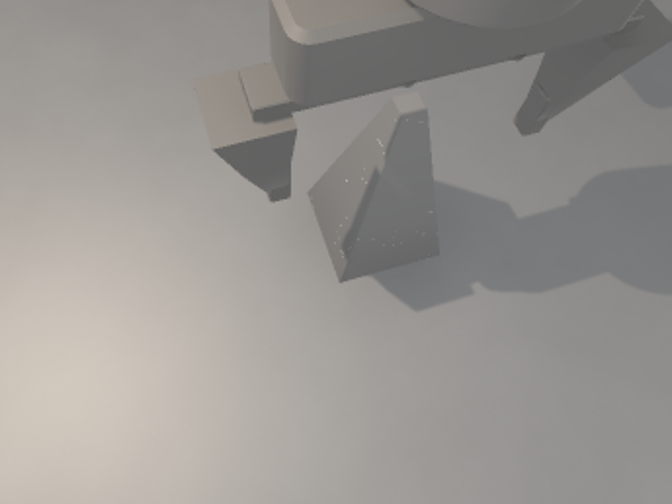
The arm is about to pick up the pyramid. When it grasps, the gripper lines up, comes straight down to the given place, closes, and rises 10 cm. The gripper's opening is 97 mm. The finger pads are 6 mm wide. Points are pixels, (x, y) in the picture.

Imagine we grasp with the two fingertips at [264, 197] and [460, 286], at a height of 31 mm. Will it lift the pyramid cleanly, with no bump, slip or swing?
No.
